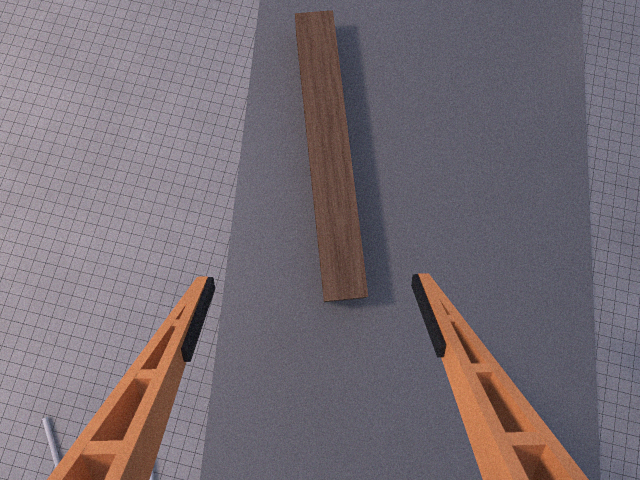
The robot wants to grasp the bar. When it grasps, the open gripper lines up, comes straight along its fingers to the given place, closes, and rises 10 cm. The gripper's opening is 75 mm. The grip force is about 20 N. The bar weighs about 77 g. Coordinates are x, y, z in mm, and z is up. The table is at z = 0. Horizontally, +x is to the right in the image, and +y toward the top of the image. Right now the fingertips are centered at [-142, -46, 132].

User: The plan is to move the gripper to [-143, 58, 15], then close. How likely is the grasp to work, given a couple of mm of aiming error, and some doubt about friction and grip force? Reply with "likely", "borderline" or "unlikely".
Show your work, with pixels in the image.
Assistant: Open fingertips: [260, 148] and [366, 147]
Their height above the table: 15 mm
Way in: clear.
The fingers overlap it by 11 mm from their tips.
Width at the pads: 28 mm
Once gripped, the pads press on it head-on.
Weight: about 77 g
Center of mass: [328, 151]
The pads can hold that.
Answer: likely

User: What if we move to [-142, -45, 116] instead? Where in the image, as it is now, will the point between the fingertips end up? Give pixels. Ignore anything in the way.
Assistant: [313, 281]

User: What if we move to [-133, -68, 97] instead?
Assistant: [334, 337]
